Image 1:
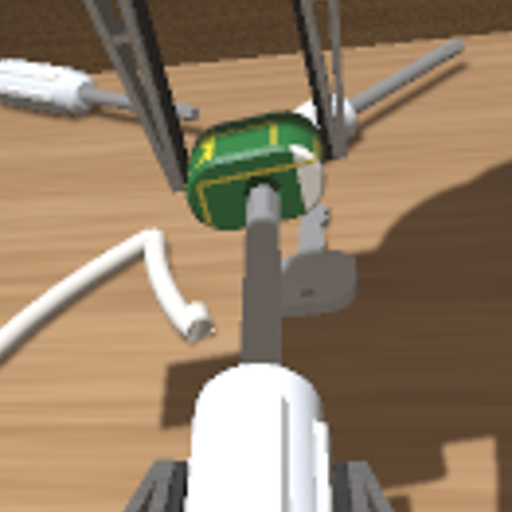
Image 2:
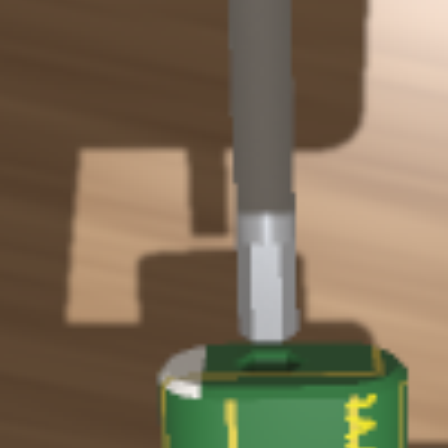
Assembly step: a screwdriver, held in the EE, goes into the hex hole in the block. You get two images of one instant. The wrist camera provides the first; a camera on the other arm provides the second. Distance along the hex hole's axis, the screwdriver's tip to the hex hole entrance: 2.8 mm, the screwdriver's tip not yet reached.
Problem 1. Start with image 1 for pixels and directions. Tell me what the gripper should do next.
It's lined up and straight, so guide it straight in.
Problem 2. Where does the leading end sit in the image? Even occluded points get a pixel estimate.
[263, 198]
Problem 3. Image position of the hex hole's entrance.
[262, 191]
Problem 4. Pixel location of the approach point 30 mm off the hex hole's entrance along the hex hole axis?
[260, 278]
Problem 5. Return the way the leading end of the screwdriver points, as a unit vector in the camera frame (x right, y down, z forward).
[0.00, -0.58, 0.82]
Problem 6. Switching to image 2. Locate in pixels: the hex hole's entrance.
[270, 362]
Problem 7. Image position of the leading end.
[268, 335]
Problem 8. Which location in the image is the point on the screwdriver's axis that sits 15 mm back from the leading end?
[264, 186]
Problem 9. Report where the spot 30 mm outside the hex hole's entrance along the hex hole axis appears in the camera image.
[263, 57]
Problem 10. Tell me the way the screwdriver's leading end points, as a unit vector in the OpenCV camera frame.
[0.01, 0.95, 0.30]
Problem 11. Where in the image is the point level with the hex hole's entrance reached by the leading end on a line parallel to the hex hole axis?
[268, 362]
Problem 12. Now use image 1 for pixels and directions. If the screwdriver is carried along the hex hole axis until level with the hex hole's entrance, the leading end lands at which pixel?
[263, 191]
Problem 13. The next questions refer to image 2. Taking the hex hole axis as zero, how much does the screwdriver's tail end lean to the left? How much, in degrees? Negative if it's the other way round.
0
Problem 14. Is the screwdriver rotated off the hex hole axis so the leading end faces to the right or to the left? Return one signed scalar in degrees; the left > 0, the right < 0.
0
